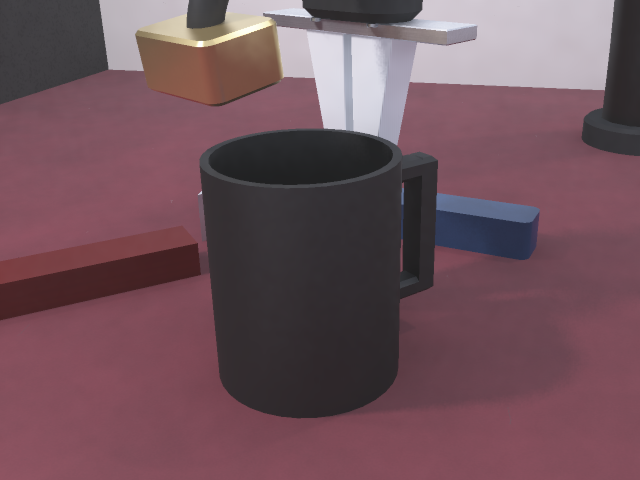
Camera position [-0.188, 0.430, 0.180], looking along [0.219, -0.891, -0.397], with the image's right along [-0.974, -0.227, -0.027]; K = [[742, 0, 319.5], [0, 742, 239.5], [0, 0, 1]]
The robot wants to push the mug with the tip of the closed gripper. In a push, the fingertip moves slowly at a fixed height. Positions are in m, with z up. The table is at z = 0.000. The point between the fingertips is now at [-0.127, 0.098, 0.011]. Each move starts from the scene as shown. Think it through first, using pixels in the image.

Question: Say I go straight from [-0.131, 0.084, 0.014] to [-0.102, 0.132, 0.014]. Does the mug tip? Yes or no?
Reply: Center of mass: [317, 275]
Path: [373, 264] to [295, 302]
The push is 0.014 m up, and the edge of the base is 0.045 m past the center of mass.
Tipping takes table friction over about 3.2, and most tables have less.
Answer: No

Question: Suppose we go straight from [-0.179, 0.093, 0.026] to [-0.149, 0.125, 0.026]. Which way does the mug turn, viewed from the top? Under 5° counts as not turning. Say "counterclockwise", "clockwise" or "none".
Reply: Center of mass: [317, 275]
Path: [468, 256] to [397, 281]
Looking along the push, its line passes 0.001 m left of the center of mass.
That leaves almost no lever to turn it.
Answer: none
